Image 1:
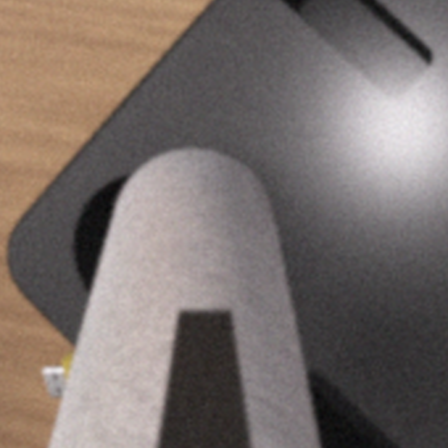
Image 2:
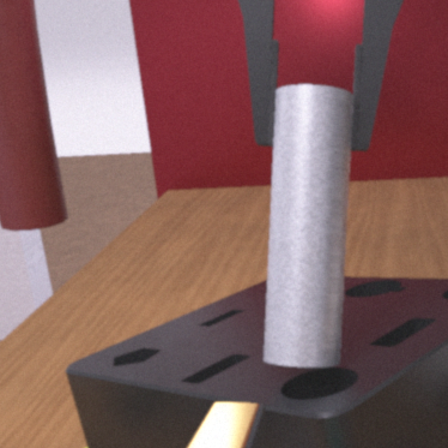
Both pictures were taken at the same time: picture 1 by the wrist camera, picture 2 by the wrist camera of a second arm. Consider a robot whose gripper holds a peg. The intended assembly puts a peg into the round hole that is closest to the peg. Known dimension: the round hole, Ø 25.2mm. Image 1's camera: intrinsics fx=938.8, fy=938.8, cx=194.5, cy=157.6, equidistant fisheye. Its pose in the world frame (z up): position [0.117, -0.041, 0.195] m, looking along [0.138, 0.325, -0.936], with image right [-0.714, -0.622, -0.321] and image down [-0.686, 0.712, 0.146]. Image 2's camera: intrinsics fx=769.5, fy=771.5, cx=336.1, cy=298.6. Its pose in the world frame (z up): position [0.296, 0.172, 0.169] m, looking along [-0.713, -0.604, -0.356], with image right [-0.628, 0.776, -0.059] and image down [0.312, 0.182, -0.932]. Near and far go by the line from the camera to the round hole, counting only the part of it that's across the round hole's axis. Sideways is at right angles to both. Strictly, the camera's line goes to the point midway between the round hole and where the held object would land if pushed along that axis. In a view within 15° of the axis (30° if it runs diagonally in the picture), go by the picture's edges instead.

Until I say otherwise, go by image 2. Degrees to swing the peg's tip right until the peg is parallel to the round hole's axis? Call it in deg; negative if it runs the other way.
14
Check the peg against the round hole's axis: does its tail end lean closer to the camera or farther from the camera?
farther
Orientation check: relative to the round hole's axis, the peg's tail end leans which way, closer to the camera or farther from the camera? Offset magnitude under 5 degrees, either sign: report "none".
farther
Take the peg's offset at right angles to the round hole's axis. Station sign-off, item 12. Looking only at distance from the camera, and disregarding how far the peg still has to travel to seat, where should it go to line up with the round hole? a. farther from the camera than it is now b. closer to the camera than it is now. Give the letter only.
b
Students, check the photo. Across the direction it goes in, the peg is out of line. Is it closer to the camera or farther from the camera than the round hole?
Farther
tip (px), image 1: [193, 225]
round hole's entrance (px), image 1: [144, 249]
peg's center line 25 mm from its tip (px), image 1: [191, 290]
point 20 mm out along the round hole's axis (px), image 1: [107, 267]
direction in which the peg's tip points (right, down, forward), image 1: [0.01, -0.27, 0.96]
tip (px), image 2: [301, 361]
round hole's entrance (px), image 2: [319, 382]
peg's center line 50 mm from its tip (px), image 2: [309, 208]
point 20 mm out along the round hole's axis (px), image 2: [307, 323]
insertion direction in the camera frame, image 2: [0.18, 0.95, 0.26]
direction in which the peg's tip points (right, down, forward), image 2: [-0.05, 1.00, 0.05]
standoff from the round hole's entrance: 4.9 mm
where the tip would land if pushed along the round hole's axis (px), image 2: [304, 375]
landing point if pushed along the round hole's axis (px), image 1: [200, 222]
